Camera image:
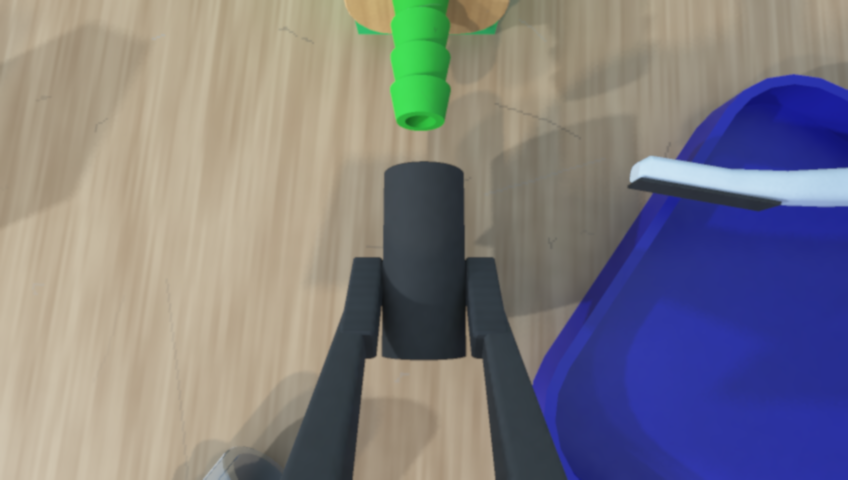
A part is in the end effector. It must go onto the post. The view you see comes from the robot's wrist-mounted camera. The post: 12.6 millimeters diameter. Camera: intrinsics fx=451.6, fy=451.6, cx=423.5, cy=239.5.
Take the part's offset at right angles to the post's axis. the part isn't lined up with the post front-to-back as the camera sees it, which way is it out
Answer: back, away from the camera
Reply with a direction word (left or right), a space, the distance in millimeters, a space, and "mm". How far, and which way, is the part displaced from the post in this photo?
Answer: right 0.7 mm
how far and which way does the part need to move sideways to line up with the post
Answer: 0.7 mm left
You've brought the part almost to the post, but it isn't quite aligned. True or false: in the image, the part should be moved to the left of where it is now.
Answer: True
